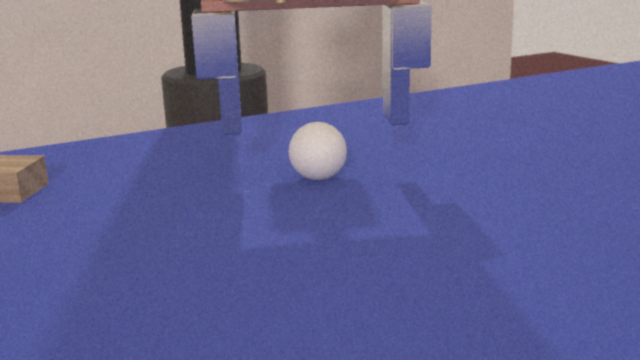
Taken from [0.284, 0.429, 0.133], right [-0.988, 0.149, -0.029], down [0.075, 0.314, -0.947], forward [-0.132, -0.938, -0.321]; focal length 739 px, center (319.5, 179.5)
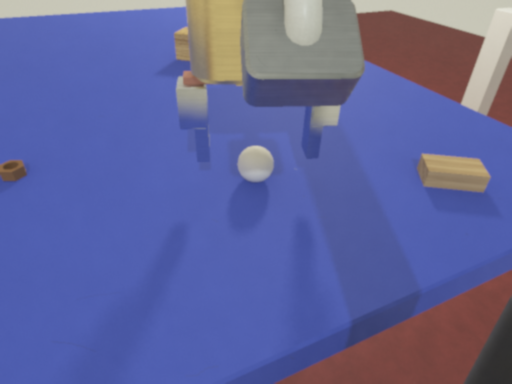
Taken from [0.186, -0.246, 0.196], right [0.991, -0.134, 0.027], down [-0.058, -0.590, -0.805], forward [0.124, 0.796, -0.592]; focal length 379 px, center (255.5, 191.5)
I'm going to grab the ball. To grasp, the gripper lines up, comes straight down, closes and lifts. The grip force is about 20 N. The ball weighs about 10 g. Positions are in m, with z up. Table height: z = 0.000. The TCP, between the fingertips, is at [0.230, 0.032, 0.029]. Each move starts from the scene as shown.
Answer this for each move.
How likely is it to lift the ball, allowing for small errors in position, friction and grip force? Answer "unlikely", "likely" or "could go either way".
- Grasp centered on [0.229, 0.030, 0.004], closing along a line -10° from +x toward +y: likely
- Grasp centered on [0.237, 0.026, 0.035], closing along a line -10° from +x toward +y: unlikely
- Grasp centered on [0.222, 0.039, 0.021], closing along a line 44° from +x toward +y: could go either way
